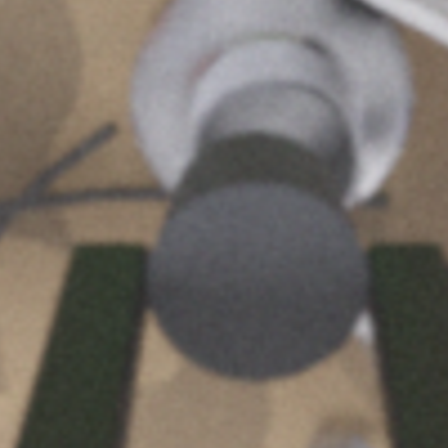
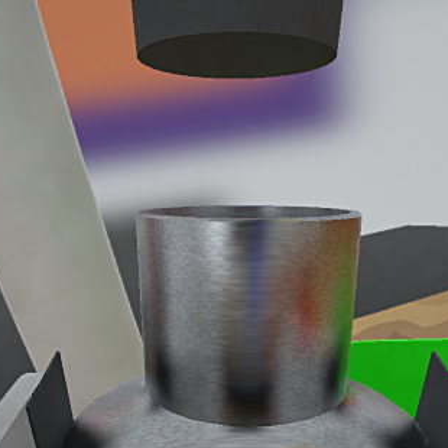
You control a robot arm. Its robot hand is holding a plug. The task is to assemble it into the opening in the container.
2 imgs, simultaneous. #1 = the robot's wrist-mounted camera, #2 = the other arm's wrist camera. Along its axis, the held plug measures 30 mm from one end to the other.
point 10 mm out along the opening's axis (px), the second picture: (249, 147)
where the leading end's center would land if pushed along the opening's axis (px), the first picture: (255, 166)
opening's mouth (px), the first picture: (275, 165)

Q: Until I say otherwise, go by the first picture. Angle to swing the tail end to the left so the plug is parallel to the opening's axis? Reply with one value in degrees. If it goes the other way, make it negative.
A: 0
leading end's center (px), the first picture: (256, 211)

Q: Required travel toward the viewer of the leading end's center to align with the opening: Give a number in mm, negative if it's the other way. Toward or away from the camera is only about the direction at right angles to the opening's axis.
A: 0.0
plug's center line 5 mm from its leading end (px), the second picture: (236, 24)
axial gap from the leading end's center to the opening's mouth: 23.4 mm
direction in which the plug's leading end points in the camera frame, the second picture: [0.00, 0.95, 0.32]
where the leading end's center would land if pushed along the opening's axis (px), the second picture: (235, 209)
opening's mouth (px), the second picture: (248, 210)
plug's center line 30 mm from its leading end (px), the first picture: (257, 286)
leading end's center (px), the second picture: (236, 59)
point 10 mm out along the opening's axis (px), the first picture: (276, 183)

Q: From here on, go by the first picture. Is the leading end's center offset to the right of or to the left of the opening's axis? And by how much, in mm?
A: left, 4.1 mm
